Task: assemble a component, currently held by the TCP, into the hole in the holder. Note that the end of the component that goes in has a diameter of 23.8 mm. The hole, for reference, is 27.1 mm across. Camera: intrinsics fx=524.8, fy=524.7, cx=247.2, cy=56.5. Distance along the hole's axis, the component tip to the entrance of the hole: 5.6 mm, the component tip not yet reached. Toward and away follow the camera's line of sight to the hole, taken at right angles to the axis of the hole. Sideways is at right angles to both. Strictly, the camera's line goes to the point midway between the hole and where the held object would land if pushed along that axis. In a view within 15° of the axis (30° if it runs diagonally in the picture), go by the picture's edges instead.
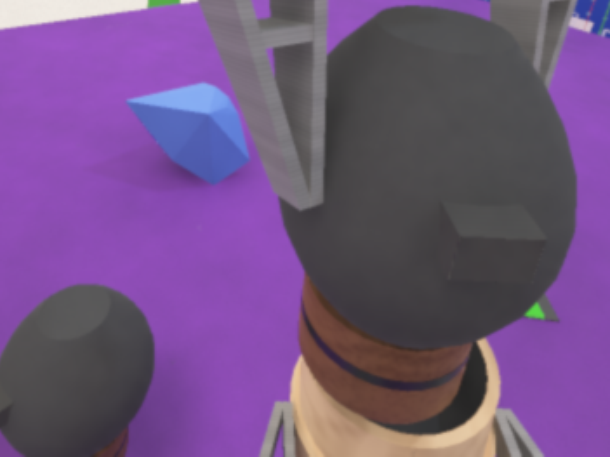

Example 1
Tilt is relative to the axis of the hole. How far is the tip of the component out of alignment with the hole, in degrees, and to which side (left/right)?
3 degrees, left
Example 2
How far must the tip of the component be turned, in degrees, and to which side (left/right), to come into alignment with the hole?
3 degrees, right
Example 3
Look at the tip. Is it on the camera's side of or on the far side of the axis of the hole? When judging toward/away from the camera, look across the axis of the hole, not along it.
camera's side
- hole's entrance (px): (397, 348)
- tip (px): (376, 346)
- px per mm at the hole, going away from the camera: 5.2
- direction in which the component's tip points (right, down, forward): [-0.05, 0.92, 0.38]
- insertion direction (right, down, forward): [-0.01, 0.93, 0.37]
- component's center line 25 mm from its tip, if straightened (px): (394, 209)
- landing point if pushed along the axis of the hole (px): (372, 373)
